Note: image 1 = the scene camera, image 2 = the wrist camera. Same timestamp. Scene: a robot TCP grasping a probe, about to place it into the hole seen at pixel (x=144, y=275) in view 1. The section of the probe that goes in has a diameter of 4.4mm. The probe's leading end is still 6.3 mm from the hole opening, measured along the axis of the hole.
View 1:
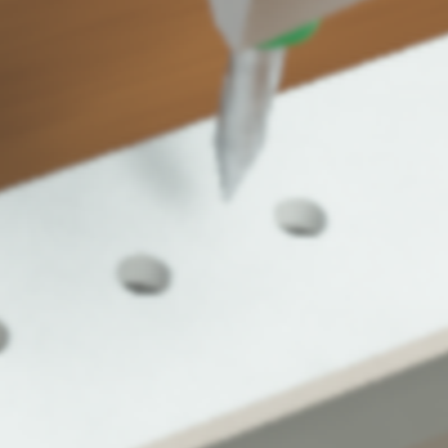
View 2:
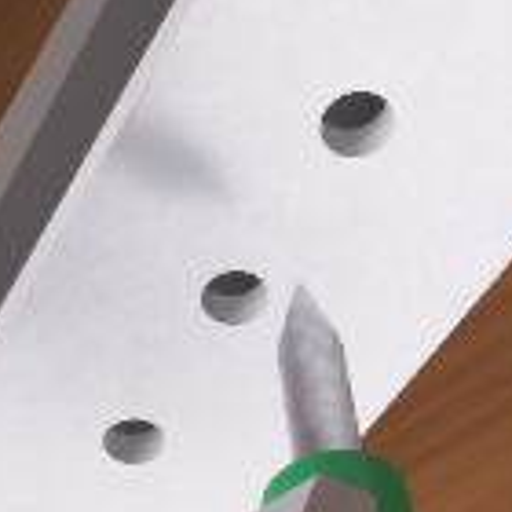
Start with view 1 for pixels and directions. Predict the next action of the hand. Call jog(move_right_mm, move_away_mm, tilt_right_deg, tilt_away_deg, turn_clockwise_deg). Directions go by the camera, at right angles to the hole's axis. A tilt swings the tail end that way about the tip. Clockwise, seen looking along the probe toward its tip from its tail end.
jog(-5.6, -4.3, 0, -1, 0)
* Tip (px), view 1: (226, 200)
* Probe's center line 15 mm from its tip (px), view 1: (254, 63)
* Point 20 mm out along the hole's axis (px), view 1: (177, 98)
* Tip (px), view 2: (299, 287)
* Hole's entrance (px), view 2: (235, 298)
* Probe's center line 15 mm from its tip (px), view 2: (324, 439)
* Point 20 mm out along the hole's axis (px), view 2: (259, 496)
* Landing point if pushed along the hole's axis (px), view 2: (290, 231)
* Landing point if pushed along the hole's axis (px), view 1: (215, 253)
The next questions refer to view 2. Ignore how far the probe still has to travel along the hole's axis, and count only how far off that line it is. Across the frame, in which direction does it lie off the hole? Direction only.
right
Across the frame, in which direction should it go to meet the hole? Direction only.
left
